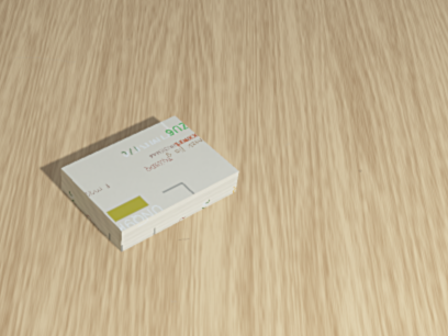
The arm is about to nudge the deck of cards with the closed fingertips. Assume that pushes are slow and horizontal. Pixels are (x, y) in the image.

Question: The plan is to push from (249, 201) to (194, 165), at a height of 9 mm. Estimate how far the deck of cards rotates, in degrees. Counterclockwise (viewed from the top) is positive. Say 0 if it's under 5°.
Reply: 26
